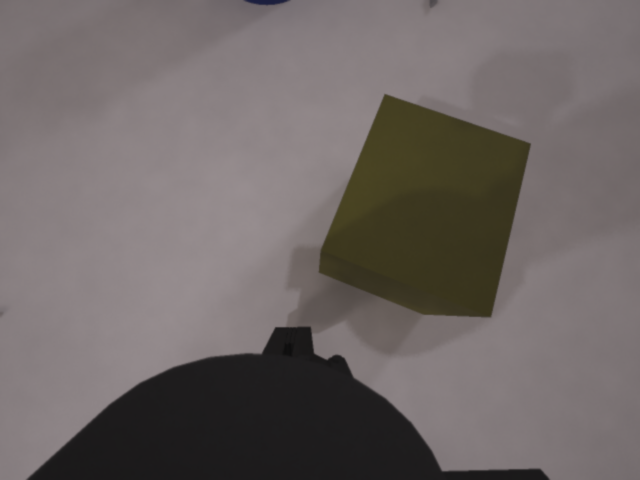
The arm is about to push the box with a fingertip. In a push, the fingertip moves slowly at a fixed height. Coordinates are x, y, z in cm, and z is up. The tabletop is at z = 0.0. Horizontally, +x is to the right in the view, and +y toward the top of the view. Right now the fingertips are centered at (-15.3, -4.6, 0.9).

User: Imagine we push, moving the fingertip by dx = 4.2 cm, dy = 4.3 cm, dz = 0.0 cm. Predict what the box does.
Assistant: It slides along with almost no turn.

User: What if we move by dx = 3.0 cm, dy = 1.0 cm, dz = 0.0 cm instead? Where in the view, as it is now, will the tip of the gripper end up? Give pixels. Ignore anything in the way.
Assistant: (344, 317)

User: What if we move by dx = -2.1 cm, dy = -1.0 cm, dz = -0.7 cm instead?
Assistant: (258, 351)

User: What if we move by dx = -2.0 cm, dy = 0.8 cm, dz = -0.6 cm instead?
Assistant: (261, 321)

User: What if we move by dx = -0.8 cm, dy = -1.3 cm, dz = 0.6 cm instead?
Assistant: (277, 361)

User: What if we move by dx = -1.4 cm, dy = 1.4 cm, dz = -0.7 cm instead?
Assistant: (271, 309)
